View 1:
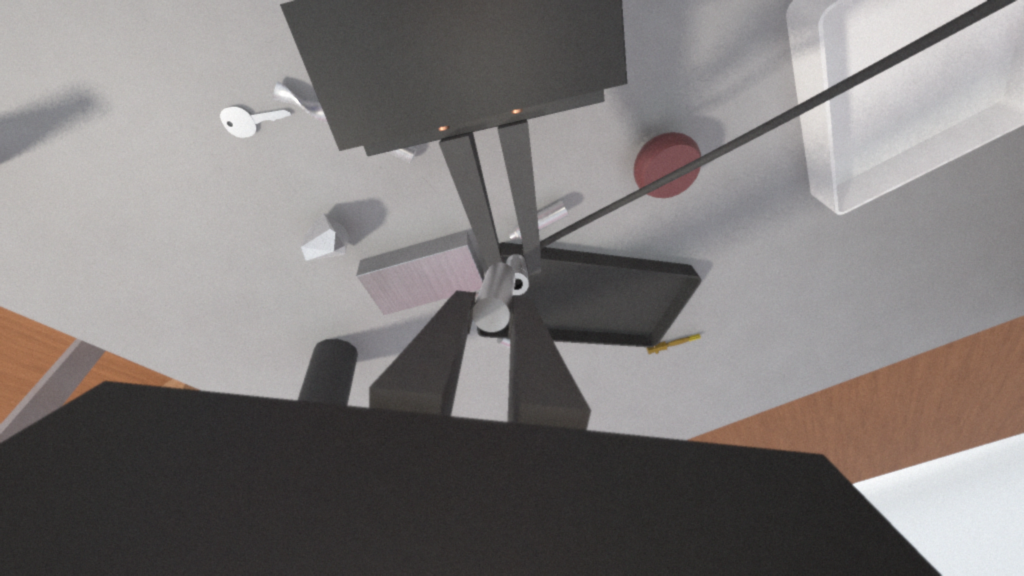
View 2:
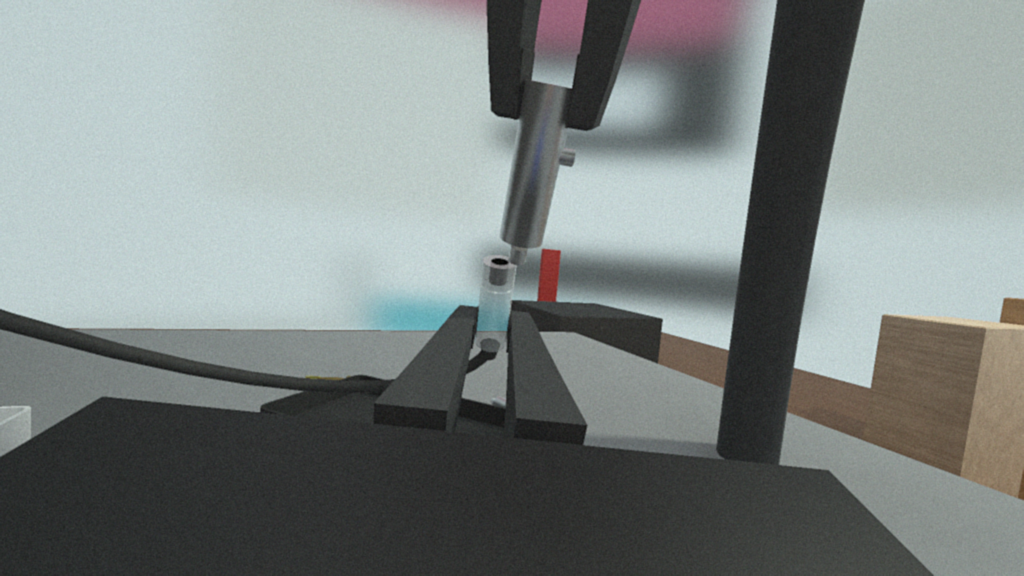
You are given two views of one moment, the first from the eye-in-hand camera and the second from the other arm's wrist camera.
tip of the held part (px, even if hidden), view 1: (502, 271)
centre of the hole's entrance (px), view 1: (516, 284)
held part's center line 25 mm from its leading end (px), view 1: (497, 289)
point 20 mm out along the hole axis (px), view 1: (517, 298)
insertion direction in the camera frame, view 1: [0.00, -0.36, 0.93]
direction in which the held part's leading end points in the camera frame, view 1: [0.05, -0.35, 0.94]
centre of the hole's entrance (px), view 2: (499, 261)
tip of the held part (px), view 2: (516, 261)
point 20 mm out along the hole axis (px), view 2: (506, 206)
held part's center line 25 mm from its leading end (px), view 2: (531, 187)
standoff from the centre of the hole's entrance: 4.8 mm
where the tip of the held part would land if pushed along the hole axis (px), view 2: (514, 274)
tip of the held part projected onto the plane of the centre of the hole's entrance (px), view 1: (502, 268)
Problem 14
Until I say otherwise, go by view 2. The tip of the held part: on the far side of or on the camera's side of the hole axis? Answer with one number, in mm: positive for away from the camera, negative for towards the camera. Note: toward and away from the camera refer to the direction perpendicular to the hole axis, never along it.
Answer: -9.6
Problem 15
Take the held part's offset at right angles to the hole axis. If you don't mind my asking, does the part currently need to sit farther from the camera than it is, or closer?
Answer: farther
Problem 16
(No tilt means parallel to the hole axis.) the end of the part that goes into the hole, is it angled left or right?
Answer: left
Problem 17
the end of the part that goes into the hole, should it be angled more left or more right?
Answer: right
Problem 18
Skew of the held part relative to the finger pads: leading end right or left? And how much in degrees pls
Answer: 3.2° left
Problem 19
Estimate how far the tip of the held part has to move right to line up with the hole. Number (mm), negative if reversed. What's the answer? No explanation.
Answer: -5.6
